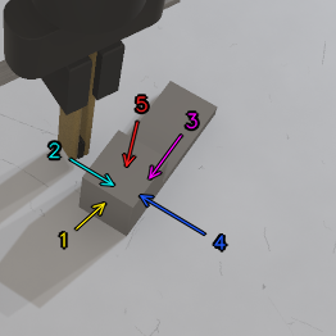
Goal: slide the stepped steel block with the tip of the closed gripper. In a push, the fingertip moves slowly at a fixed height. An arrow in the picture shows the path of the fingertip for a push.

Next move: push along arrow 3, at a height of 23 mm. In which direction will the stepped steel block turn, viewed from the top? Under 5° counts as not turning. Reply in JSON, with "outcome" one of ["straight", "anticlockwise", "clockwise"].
{"outcome": "clockwise"}

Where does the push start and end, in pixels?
From [181, 135] to [149, 177]
